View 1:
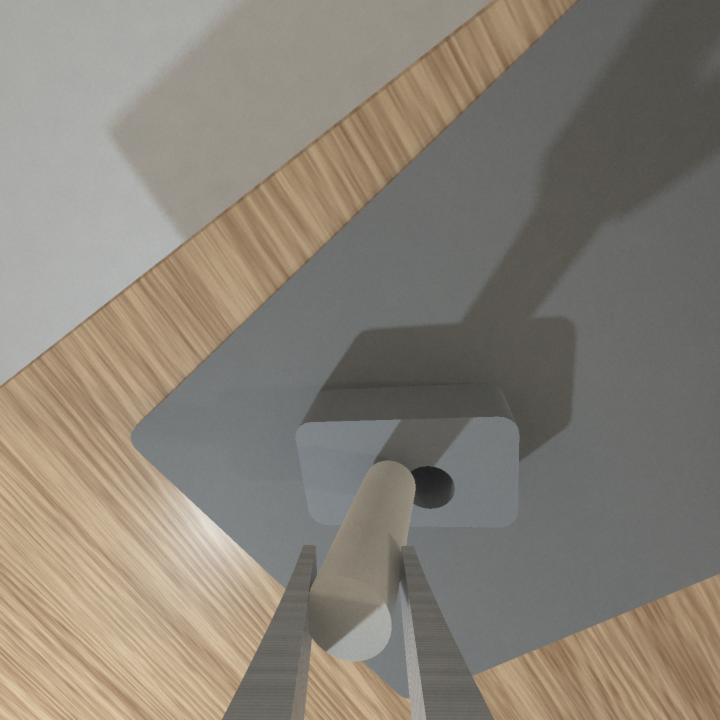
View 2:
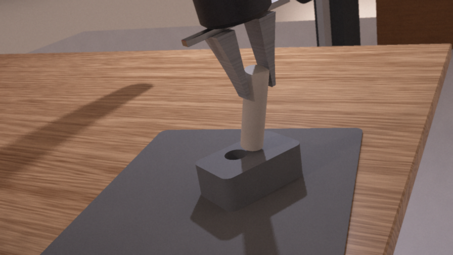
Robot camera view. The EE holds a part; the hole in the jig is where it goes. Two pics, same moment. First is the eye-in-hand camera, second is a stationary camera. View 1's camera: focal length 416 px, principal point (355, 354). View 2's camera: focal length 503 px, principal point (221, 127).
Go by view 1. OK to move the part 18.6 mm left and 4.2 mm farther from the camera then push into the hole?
No. That move goes the wrong way. Tilt the part's tail end 4 degrees right and 13 degrees farther from the camera, pivoting on its tip. Move the part 18.6 mm right and 4.2 mm farther from the camera. Then push it straight in.
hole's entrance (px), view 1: (428, 487)
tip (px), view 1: (389, 485)
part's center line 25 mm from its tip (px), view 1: (381, 510)
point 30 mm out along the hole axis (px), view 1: (429, 533)
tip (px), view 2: (251, 144)
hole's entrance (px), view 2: (235, 154)
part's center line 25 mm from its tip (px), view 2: (253, 124)
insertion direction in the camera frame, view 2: [0.15, 0.91, 0.38]
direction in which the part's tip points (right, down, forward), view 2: [-0.03, 0.85, 0.53]
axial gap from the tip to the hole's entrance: 6.3 mm
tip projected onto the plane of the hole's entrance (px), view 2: (252, 149)
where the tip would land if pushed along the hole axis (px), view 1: (390, 477)
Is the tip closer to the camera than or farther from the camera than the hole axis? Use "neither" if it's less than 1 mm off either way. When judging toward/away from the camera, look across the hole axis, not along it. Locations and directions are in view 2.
farther
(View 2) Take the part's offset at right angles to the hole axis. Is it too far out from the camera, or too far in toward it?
Too far out from the camera, 5.4 mm.
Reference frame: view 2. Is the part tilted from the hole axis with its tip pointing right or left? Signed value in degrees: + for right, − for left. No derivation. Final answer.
-10
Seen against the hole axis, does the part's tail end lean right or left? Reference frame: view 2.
right
